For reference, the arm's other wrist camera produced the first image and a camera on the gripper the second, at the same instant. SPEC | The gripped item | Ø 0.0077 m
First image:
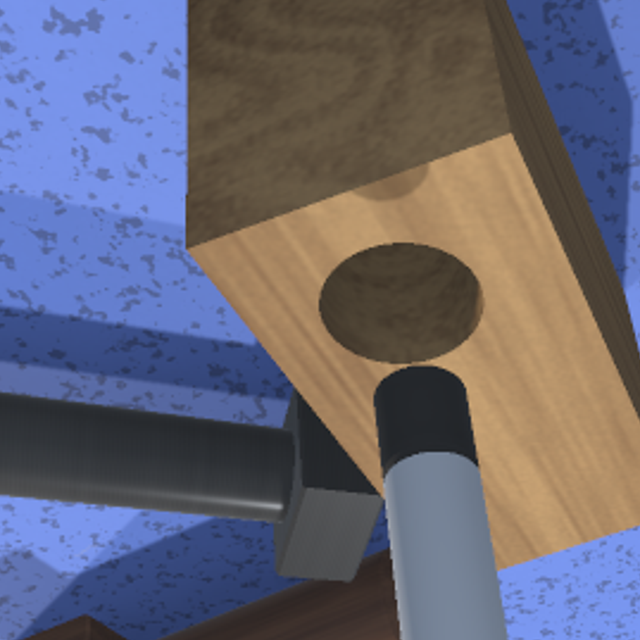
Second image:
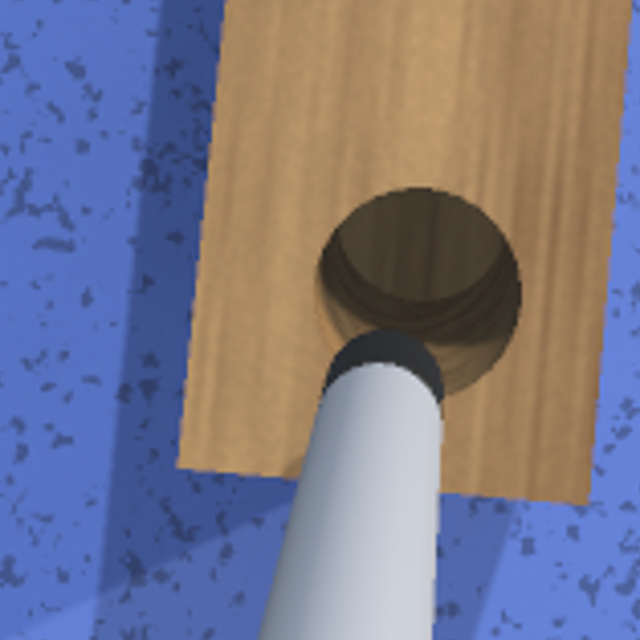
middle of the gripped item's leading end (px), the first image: (419, 388)
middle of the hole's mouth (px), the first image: (402, 306)
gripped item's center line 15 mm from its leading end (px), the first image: (439, 531)
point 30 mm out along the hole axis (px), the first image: (435, 572)
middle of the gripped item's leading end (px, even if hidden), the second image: (384, 386)
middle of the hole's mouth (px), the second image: (417, 293)
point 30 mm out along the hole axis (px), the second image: (410, 407)
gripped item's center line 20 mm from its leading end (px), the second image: (370, 476)
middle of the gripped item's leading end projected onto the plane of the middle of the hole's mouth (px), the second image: (390, 336)
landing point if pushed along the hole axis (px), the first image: (404, 276)

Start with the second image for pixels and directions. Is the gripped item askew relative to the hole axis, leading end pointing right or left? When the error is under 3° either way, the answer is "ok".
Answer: ok

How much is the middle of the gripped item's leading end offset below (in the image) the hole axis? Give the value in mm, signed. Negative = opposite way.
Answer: 3.0

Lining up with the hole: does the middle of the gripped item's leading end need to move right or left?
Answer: right

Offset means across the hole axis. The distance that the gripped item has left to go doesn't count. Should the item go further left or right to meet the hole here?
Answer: right

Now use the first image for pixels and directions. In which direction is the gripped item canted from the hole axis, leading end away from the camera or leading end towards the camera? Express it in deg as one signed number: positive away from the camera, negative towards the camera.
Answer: 0
